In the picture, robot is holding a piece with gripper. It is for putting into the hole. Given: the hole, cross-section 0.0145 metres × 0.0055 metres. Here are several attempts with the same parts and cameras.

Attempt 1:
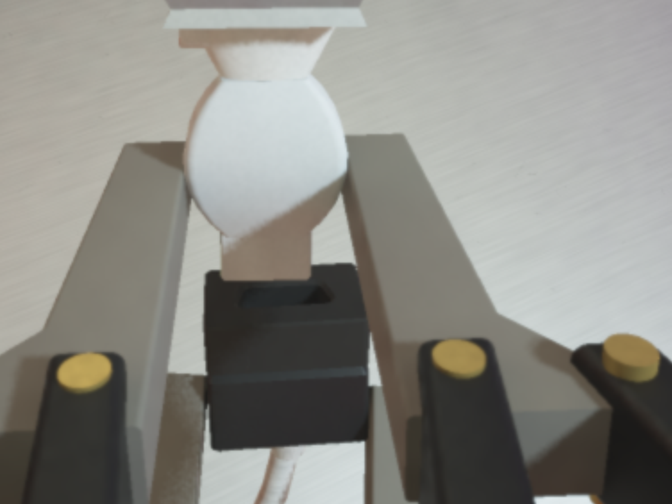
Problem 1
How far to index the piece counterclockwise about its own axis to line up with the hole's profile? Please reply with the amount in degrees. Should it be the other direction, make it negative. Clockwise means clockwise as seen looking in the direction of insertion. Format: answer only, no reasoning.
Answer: 2.0
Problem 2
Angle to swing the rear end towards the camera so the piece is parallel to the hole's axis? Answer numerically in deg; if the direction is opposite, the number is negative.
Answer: -0.6
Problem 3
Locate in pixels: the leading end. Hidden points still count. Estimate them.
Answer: (266, 272)
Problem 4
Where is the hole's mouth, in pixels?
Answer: (283, 292)

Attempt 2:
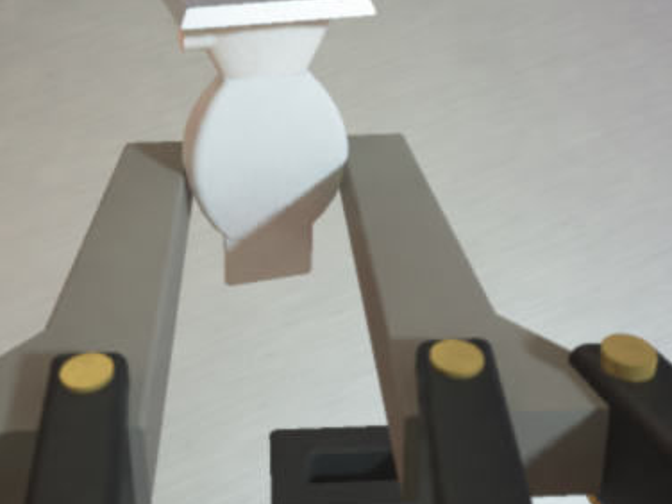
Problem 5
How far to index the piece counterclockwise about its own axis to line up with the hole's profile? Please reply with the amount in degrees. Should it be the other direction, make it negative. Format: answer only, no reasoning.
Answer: -14.3
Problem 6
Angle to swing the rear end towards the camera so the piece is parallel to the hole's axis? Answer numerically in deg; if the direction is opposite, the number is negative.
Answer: 1.3
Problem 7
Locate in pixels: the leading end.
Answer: (266, 272)
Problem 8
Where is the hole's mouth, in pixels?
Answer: (354, 463)
